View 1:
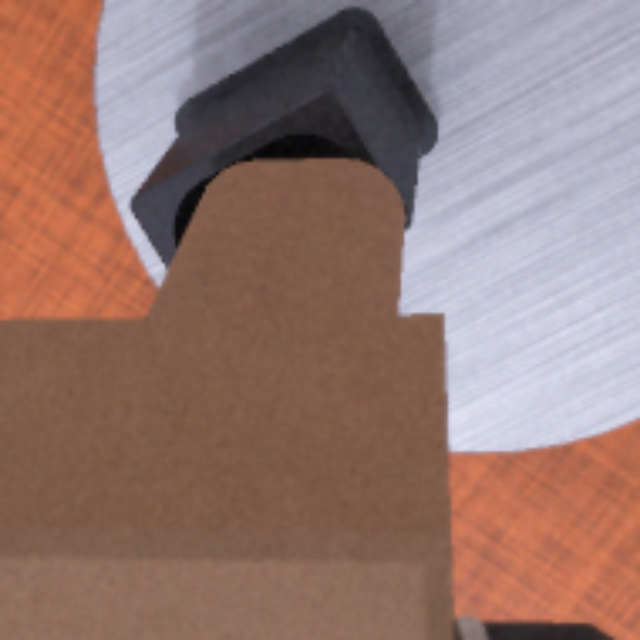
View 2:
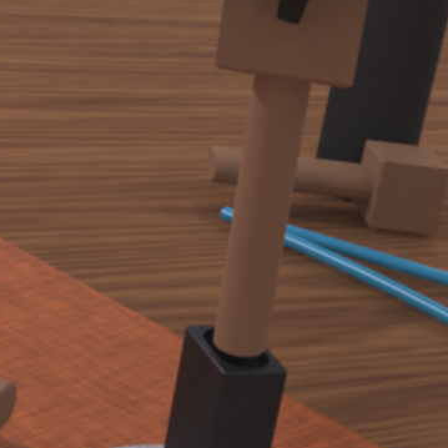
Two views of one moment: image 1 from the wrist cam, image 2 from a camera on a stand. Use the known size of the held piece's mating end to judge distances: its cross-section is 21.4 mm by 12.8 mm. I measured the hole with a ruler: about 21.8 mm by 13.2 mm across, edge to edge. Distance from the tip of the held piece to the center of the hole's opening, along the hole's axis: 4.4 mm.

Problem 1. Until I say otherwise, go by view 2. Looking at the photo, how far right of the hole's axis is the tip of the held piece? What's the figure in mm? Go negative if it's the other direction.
0.7

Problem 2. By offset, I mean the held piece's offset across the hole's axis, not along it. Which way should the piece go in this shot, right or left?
It should go left.

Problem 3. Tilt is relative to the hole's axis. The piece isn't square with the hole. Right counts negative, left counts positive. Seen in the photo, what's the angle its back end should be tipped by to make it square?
-2°

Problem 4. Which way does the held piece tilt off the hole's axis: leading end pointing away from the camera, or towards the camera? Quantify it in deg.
1 degree away

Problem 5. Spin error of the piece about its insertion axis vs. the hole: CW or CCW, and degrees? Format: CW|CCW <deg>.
CW 28

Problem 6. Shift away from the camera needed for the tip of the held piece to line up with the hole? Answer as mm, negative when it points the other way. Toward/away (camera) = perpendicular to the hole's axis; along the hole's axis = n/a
3.9

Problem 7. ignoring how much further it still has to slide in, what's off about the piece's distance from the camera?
it's too close
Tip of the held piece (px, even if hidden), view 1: [301, 217]
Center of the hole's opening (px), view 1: [268, 213]
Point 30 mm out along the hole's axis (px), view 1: [231, 301]
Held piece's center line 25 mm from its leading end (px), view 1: [279, 299]
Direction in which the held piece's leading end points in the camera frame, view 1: [0.16, -0.25, 0.96]
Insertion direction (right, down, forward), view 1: [0.18, -0.22, 0.96]
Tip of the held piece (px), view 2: [240, 338]
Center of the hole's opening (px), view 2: [235, 347]
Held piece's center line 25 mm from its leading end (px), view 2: [256, 244]
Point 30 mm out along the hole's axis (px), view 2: [257, 235]
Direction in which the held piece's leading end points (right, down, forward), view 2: [-0.12, 0.93, 0.36]
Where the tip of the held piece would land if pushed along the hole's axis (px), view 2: [237, 354]
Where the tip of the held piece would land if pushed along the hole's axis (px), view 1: [304, 206]
